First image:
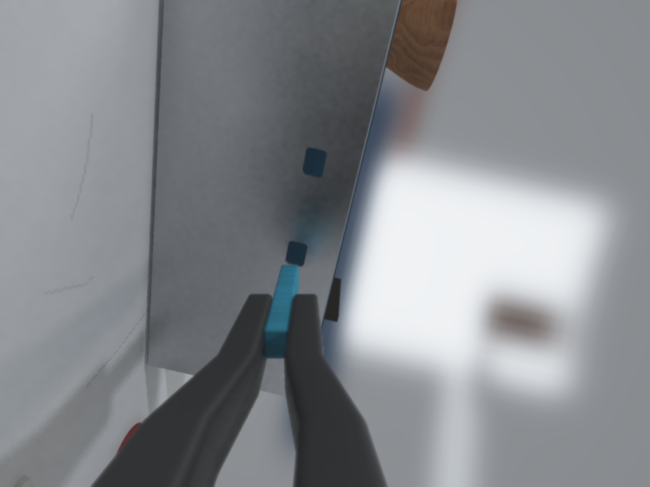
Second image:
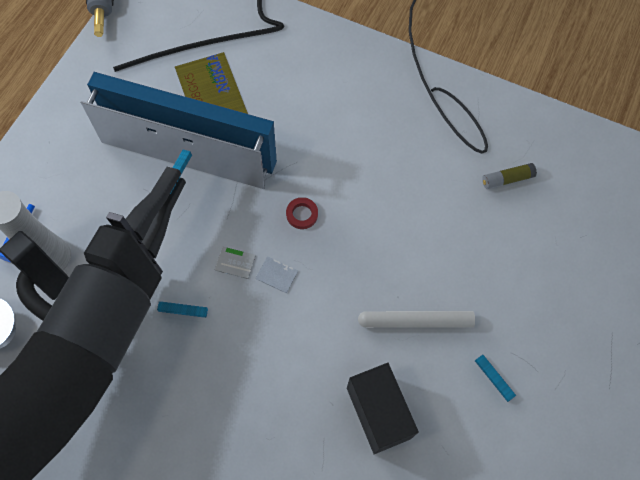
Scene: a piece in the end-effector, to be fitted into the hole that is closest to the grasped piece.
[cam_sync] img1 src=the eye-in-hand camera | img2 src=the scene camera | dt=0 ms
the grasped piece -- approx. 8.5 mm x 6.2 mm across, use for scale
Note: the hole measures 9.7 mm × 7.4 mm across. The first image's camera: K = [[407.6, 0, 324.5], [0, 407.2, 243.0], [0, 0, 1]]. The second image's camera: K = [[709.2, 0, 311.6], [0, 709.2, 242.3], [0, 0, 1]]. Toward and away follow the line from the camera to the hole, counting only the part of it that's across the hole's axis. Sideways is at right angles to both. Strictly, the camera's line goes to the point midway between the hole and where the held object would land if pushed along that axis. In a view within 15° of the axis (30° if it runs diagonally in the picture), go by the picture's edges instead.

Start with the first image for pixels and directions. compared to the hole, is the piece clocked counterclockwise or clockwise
counterclockwise

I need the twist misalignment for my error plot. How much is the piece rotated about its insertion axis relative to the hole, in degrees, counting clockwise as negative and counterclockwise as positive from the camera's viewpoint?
12°

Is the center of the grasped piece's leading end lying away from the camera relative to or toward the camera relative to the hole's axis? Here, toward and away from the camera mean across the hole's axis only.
away

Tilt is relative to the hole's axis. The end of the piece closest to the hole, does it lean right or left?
It leans left.

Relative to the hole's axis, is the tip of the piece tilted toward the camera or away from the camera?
away
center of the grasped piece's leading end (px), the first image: (290, 275)
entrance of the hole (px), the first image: (296, 253)
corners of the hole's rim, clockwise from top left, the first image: (288, 240), (308, 244), (303, 267), (284, 263)
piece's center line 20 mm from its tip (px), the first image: (284, 301)
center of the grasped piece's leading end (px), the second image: (187, 152)
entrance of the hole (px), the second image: (188, 141)
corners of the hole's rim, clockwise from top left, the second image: (182, 137), (192, 140), (193, 144), (183, 141)
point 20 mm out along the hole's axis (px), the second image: (179, 159)
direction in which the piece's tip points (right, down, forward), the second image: [0.36, -0.83, 0.42]
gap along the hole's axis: 11 mm
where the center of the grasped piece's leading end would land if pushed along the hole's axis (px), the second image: (191, 142)
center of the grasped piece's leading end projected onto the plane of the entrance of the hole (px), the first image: (294, 262)

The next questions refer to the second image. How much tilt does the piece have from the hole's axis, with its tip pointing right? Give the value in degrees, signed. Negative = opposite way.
5

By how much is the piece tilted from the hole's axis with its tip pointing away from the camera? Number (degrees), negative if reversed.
3
